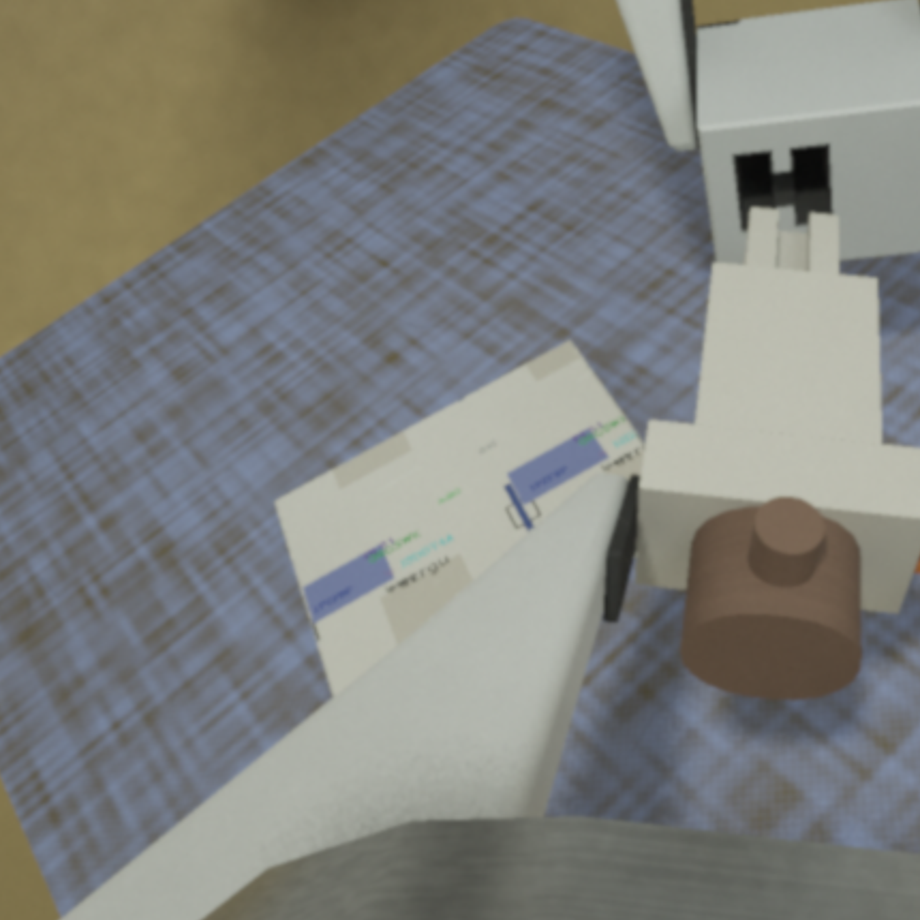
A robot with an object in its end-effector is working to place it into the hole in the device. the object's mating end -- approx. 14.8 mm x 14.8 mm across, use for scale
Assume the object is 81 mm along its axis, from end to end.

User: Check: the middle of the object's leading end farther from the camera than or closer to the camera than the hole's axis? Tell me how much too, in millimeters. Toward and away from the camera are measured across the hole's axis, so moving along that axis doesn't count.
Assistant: 0.6 mm farther
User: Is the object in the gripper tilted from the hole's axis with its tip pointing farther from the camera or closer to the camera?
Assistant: Closer
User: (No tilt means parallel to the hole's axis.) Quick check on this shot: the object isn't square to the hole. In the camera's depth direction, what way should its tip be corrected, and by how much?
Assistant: Away from the camera, 2°
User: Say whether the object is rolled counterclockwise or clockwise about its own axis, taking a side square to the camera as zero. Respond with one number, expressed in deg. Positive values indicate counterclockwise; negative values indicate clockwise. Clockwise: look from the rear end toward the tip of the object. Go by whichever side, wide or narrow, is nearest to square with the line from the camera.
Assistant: -5
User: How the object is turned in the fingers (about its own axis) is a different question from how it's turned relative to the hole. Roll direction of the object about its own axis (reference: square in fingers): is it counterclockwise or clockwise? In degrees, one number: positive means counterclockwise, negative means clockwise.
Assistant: -2
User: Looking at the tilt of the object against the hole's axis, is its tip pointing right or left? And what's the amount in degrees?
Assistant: 5° right
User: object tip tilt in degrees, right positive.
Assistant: 5
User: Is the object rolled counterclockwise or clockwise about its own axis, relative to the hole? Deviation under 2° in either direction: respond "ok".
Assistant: Clockwise
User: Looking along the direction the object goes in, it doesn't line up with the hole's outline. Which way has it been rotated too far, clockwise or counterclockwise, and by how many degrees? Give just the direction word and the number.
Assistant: clockwise 11
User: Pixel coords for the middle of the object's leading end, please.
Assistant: (789, 243)
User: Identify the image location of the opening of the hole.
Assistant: (783, 189)
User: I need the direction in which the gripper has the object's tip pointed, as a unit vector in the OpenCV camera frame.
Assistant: [0.11, -0.75, 0.65]
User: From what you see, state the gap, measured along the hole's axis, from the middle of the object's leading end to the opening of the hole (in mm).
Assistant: 15.2
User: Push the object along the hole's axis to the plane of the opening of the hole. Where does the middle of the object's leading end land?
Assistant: (784, 192)
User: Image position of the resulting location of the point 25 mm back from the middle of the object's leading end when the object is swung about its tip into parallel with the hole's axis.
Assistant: (798, 340)
